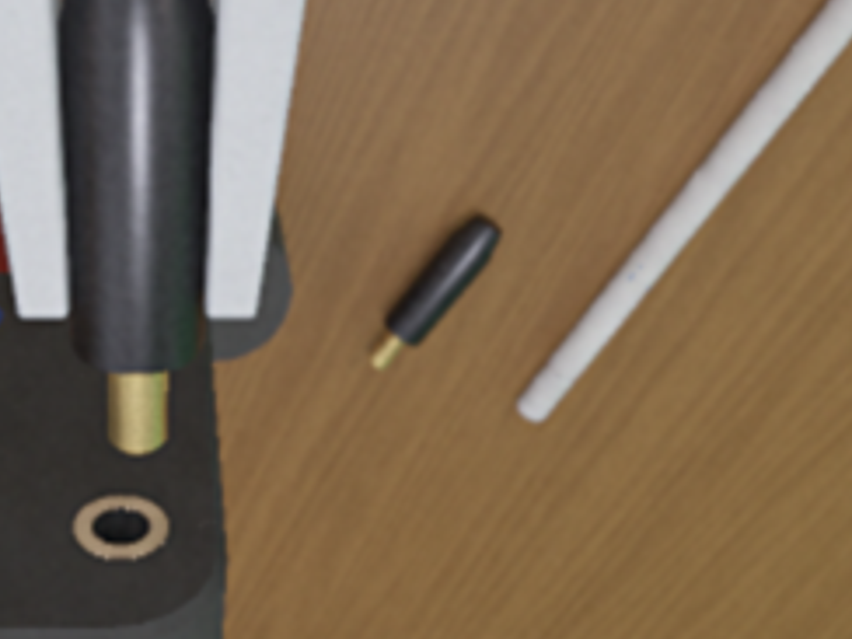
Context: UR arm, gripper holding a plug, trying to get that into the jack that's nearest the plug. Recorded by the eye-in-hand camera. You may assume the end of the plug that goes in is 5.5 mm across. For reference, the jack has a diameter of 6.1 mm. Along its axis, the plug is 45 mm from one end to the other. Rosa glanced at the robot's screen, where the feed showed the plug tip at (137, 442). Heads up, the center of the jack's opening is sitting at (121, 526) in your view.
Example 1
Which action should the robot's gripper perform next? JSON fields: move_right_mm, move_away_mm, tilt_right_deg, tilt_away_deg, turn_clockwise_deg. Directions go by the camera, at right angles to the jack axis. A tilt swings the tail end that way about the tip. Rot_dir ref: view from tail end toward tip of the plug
{"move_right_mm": -1.7, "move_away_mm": -3.3, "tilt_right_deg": 0, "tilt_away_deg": -2, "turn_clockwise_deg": 0}
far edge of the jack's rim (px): (121, 507)
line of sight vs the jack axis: 50 deg
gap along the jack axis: 7.9 mm
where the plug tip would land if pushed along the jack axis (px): (137, 505)
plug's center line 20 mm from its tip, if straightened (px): (136, 250)
